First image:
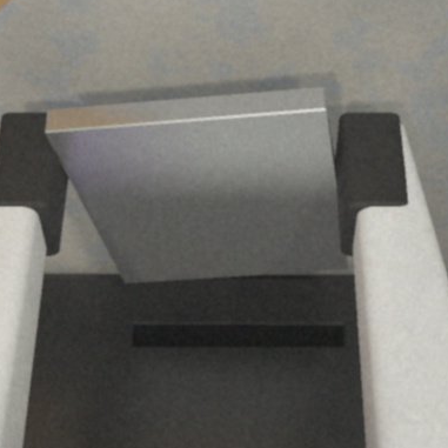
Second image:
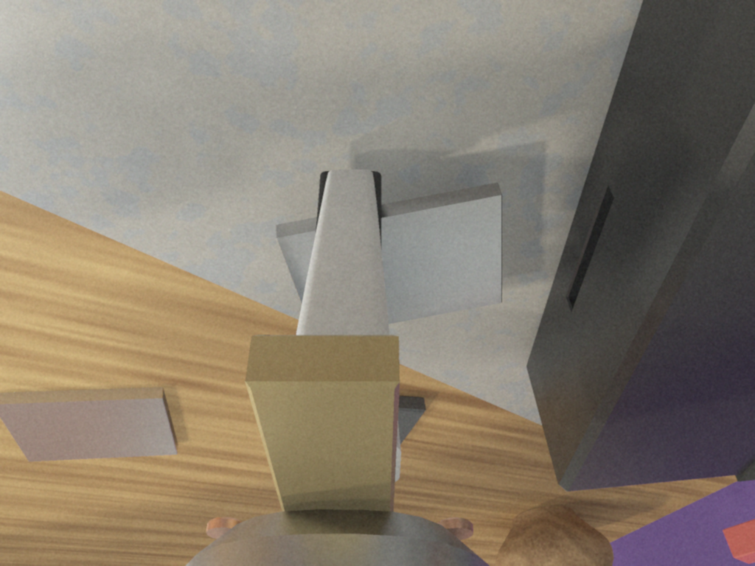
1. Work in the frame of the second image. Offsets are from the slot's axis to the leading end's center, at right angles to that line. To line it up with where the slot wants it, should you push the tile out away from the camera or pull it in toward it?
Pull in

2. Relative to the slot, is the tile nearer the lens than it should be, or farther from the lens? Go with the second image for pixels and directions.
Farther

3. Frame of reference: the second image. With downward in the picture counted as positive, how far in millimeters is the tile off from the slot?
-2.3 mm

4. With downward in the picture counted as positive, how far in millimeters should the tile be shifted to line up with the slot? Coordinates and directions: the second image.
+2.3 mm

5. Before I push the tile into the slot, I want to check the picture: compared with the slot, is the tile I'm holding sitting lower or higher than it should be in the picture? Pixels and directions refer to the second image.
higher

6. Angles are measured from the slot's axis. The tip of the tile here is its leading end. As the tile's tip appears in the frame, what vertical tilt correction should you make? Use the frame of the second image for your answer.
Tip tilted down

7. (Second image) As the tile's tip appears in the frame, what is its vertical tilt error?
Tip tilted up

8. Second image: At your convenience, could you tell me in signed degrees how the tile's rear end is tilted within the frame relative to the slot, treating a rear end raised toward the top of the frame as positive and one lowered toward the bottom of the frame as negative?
-7°

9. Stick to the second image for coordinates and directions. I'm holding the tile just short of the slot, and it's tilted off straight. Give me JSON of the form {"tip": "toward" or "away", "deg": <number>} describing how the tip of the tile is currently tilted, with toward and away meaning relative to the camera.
{"tip": "toward", "deg": 5}

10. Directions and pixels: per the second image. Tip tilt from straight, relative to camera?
5° toward the camera.
